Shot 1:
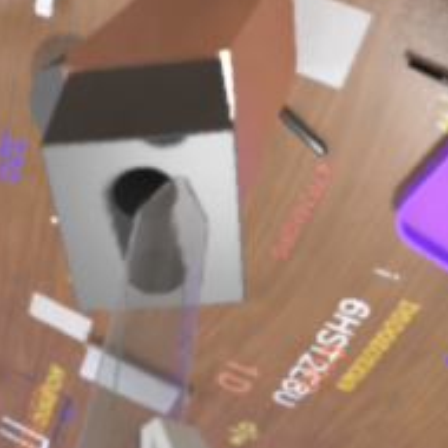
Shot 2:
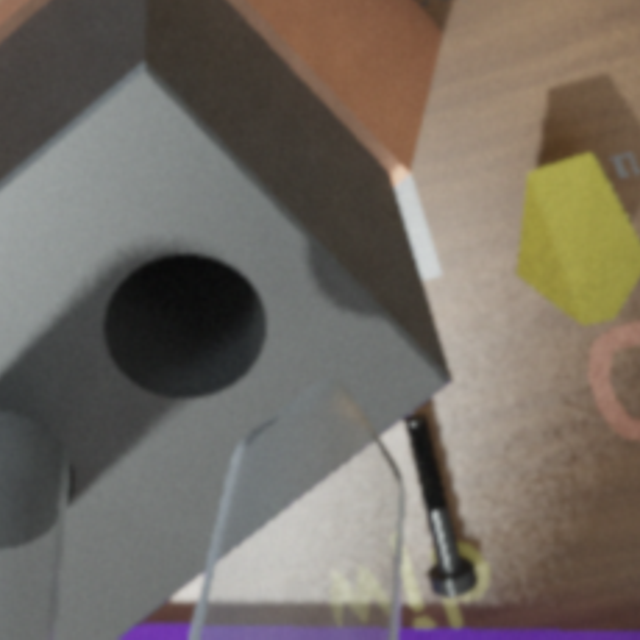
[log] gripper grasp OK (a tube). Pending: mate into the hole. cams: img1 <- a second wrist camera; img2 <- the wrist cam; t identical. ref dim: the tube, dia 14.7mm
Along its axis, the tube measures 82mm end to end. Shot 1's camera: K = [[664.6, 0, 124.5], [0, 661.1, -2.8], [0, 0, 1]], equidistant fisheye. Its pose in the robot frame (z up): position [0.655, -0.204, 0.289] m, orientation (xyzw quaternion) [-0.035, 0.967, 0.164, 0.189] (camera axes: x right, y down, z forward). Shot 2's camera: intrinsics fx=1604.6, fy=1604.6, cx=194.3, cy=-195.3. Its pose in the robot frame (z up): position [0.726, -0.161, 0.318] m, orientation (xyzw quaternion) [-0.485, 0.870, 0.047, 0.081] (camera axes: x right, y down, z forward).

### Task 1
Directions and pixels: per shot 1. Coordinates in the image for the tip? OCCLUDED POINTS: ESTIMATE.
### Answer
(180, 181)
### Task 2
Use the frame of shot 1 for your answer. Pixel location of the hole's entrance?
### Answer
(144, 193)
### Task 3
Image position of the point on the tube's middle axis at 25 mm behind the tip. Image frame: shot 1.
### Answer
(164, 267)
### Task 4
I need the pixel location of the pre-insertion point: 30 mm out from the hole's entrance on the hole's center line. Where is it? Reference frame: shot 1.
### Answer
(137, 275)
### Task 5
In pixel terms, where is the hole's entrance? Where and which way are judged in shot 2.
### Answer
(185, 327)
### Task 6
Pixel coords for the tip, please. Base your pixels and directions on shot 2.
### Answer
(330, 396)
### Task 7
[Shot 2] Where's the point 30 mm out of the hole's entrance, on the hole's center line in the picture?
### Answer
(190, 543)
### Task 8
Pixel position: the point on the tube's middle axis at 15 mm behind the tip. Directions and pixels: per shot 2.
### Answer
(314, 506)
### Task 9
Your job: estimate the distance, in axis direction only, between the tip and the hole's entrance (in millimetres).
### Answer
10
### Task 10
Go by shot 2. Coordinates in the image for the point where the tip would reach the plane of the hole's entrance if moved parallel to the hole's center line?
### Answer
(319, 334)
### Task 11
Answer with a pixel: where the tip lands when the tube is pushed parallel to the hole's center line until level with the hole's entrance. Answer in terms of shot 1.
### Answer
(180, 158)
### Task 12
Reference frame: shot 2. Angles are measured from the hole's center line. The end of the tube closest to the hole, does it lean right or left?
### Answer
It leans right.
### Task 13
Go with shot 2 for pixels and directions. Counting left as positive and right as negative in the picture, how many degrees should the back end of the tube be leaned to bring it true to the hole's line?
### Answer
-11°
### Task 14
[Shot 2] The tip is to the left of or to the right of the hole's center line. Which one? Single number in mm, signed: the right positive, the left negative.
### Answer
13
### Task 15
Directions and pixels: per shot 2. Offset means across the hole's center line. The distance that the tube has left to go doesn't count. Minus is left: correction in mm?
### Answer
-13 mm
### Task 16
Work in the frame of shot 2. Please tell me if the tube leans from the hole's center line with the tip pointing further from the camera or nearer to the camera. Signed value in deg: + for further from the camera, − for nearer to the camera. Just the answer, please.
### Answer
1
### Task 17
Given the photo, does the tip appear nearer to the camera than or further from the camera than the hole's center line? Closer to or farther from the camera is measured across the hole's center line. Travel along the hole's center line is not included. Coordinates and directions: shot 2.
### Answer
Further
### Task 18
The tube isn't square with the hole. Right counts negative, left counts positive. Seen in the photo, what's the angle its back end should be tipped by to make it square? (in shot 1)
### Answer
-6°
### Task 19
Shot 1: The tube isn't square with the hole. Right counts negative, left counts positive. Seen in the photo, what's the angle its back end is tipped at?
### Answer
6°
